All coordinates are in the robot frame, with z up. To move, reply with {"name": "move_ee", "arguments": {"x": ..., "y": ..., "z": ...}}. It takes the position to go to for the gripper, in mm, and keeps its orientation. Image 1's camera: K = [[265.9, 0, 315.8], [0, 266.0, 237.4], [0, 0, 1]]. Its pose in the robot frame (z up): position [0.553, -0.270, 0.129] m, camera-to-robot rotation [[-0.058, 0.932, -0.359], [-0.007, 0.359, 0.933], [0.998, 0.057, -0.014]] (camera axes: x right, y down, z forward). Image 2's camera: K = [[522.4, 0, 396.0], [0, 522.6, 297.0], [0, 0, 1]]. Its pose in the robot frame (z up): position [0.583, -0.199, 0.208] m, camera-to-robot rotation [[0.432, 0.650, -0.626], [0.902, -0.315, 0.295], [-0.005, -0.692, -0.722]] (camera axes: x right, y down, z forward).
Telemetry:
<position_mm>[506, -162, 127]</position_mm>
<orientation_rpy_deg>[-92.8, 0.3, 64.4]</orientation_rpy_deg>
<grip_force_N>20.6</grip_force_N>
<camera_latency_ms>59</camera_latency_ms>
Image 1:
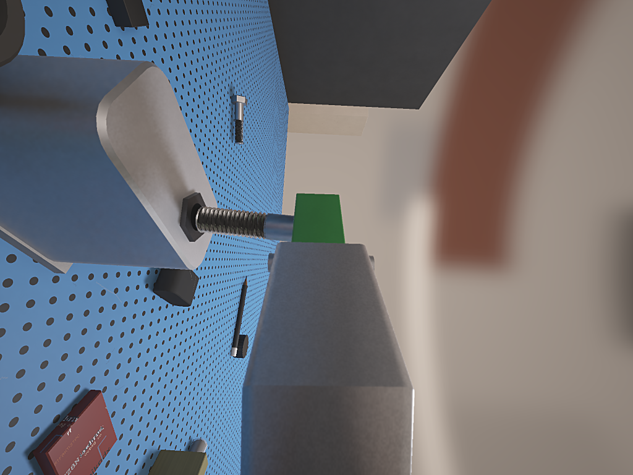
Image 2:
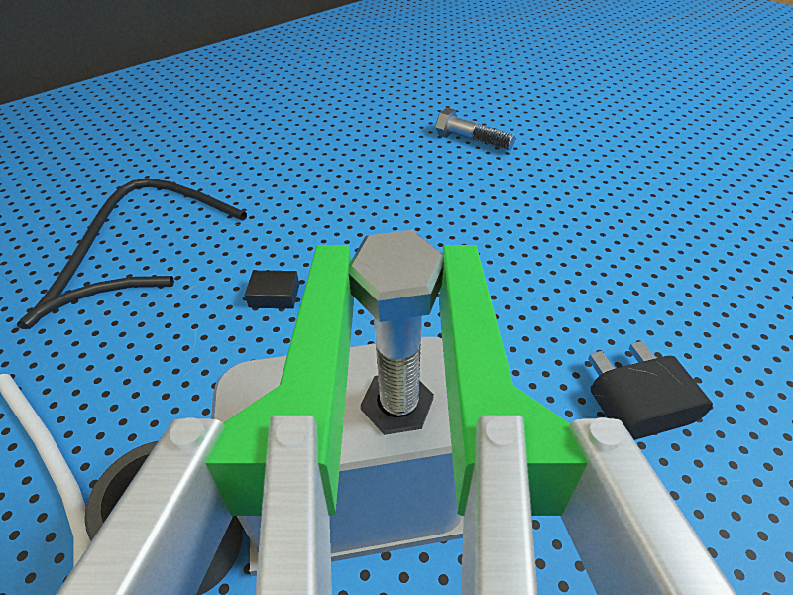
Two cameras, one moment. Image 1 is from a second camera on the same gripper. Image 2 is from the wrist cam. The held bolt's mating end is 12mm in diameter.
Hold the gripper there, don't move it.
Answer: {"name": "move_ee", "arguments": {"x": 506, "y": -162, "z": 127}}

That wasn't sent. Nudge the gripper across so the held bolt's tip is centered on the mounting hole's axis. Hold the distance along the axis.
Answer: {"name": "move_ee", "arguments": {"x": 505, "y": -162, "z": 127}}
